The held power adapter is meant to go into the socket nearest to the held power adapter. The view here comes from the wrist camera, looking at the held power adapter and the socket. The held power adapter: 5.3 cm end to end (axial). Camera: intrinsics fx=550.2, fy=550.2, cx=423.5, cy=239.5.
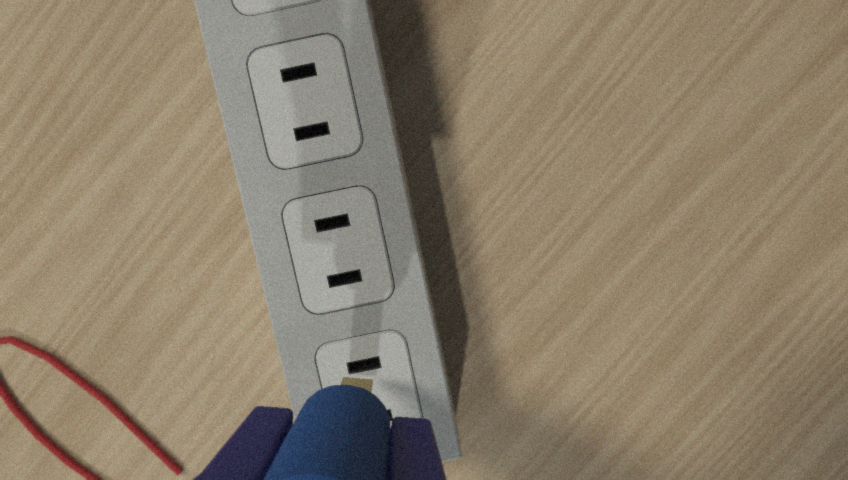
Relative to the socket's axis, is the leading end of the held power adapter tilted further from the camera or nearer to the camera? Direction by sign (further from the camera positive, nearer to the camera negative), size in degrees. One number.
0

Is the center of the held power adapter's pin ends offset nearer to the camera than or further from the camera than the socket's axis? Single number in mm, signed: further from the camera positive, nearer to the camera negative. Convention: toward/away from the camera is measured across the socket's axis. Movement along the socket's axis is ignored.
0.8

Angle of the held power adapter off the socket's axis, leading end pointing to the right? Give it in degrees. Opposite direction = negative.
0

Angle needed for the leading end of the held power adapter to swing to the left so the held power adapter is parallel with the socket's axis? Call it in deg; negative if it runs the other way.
0

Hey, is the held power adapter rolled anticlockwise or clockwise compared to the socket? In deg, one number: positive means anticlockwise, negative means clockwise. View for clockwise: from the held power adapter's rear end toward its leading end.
-17

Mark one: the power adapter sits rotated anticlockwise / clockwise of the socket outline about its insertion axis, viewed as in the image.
clockwise

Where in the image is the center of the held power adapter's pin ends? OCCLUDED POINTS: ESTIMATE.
(355, 409)

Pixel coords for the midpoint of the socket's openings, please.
(369, 391)

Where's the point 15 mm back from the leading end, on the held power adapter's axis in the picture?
(346, 443)

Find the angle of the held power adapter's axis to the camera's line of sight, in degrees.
24

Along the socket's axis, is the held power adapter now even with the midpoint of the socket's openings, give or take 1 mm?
No

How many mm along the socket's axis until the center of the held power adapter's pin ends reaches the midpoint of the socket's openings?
9.6 mm

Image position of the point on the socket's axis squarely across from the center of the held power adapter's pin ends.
(365, 408)

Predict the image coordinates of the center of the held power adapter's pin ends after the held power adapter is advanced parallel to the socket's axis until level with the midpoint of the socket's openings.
(360, 392)
